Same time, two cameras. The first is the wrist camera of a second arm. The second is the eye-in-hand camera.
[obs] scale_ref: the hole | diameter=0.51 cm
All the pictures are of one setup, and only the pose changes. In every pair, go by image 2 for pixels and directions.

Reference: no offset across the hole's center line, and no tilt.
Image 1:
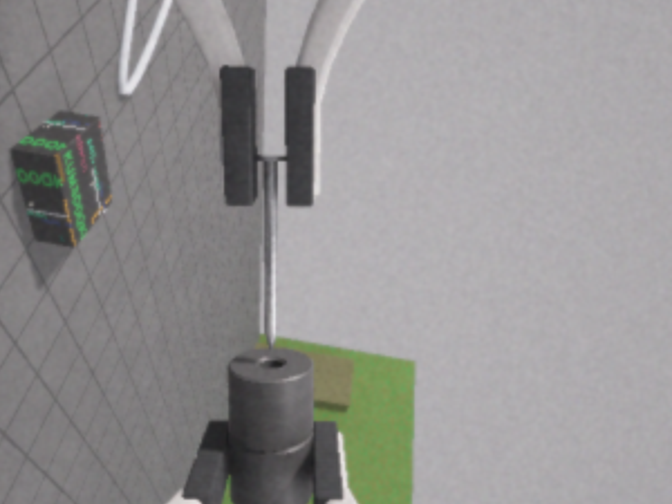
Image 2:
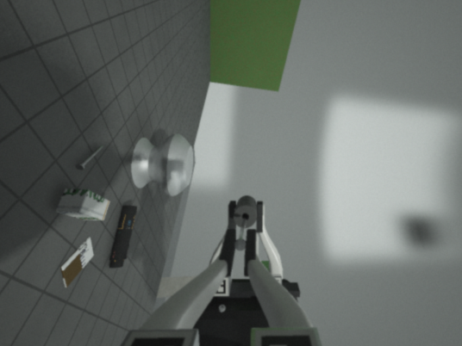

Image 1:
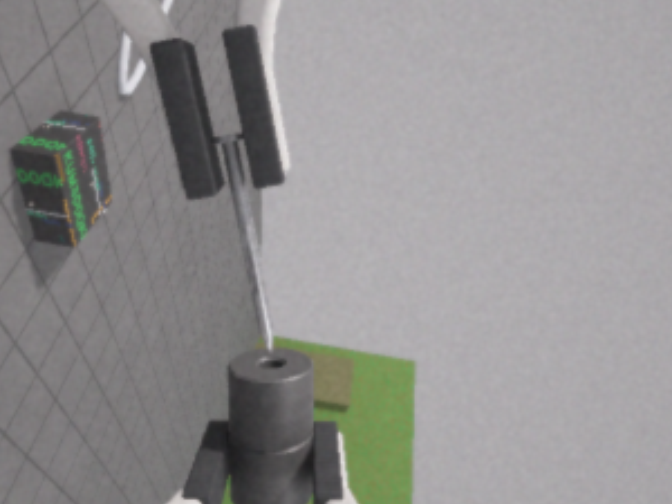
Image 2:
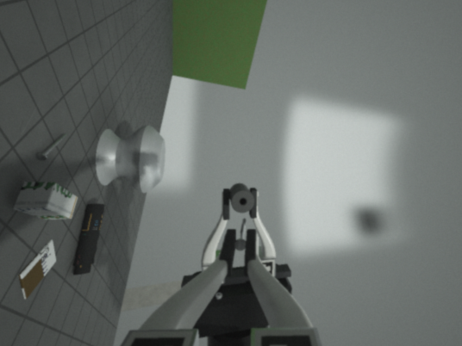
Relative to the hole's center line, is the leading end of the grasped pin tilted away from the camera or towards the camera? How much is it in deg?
Away, 4°
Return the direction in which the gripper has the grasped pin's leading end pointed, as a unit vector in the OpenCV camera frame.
[-0.03, -0.07, 1.00]

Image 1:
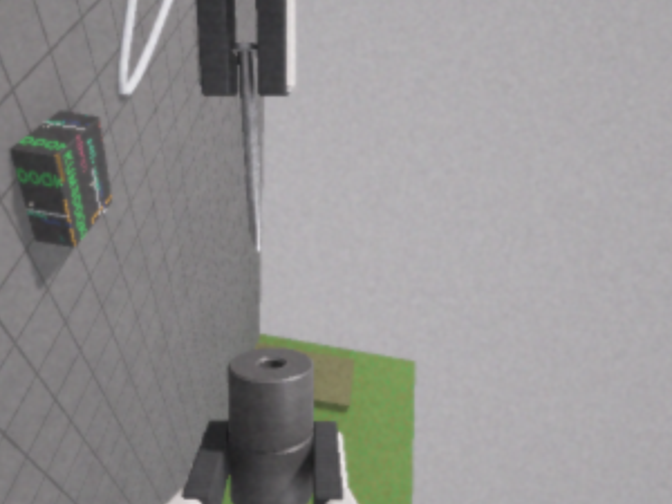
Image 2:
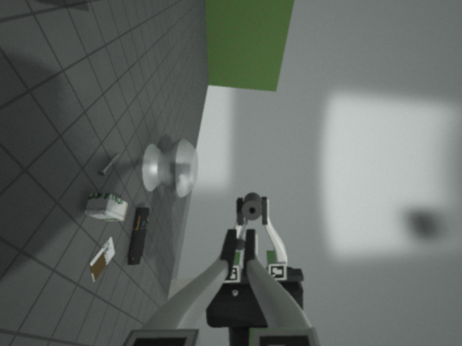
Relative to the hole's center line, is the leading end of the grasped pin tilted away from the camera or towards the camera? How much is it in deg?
0°
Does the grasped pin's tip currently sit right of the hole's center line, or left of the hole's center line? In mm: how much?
Left, 3 mm
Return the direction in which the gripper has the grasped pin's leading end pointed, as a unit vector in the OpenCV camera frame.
[0.02, -0.05, 1.00]
